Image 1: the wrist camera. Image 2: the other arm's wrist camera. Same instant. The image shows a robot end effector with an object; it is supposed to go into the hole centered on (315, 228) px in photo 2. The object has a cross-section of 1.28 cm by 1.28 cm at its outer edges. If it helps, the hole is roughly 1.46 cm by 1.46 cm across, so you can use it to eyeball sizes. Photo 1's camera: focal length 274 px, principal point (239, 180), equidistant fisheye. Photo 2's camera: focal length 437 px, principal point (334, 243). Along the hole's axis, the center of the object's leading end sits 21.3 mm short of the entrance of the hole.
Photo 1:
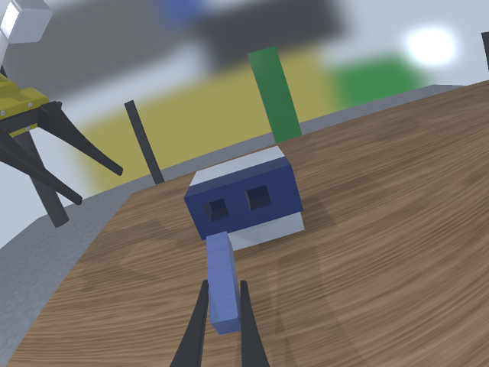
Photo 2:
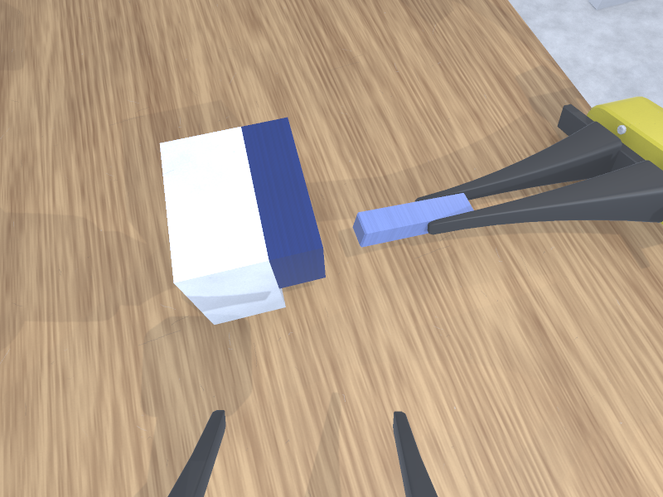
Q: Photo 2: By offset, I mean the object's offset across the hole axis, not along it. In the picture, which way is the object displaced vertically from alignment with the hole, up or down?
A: Down
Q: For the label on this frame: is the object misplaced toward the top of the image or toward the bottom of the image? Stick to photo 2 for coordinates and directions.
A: Bottom
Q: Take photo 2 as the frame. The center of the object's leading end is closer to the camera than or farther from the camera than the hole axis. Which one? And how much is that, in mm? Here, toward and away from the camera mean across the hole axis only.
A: Farther, 9.5 mm
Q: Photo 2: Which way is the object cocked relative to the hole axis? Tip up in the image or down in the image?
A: Up
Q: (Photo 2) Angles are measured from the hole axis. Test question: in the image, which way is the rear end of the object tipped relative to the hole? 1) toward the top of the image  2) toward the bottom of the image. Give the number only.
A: 2
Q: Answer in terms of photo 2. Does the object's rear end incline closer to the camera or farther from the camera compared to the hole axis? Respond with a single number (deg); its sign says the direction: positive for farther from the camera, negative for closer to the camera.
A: 11
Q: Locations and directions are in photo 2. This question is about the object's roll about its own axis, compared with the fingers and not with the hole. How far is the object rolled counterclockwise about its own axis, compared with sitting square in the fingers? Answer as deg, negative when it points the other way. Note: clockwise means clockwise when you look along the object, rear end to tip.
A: 16
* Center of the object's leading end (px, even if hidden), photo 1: (219, 240)
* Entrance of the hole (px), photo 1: (216, 210)
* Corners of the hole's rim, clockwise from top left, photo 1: (202, 204), (223, 198), (230, 217), (210, 223)
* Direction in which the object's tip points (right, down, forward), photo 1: [-0.12, -0.45, 0.88]
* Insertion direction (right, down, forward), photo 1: [-0.01, -0.31, 0.95]
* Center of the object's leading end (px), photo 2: (358, 230)
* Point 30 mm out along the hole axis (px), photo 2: (376, 214)
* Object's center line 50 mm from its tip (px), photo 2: (445, 213)
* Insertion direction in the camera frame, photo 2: [-0.97, 0.23, -0.10]
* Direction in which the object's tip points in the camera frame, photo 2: [-0.94, 0.19, -0.28]
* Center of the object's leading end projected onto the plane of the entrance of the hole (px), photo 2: (316, 240)
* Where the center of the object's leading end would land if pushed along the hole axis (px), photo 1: (221, 224)
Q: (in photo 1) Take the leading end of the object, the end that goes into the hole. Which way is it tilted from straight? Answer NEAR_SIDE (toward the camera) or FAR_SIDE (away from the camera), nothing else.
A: NEAR_SIDE
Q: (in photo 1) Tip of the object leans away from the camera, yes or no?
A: No
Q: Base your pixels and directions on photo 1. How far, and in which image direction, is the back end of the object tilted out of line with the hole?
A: 8° to the right
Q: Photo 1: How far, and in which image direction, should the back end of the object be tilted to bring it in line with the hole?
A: 8° to the left
